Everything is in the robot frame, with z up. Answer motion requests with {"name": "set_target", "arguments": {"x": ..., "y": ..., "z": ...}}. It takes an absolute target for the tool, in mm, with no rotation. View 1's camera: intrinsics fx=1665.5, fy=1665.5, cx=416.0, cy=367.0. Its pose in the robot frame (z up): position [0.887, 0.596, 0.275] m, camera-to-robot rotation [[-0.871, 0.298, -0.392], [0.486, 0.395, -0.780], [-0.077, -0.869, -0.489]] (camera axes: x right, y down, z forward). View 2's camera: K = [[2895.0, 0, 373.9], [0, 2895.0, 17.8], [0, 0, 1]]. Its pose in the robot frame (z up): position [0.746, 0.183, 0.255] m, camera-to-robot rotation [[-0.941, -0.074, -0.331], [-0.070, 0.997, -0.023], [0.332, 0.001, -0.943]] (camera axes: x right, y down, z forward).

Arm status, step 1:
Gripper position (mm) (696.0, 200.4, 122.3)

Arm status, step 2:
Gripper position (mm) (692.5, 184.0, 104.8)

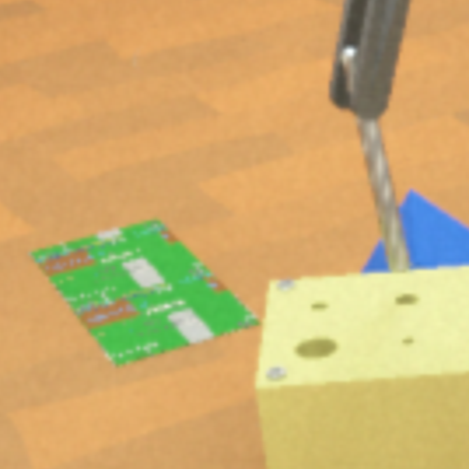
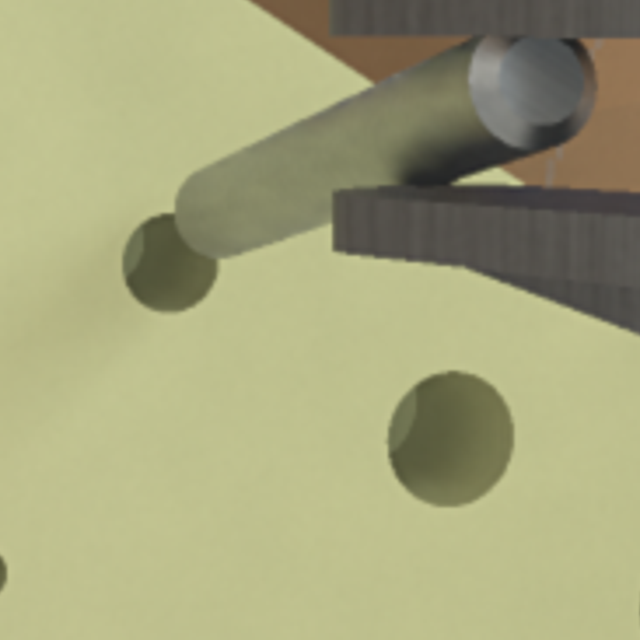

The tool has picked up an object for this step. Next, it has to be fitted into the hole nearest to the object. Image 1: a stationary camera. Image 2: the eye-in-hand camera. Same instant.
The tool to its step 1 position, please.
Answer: {"name": "set_target", "arguments": {"x": 696.0, "y": 200.4, "z": 122.3}}
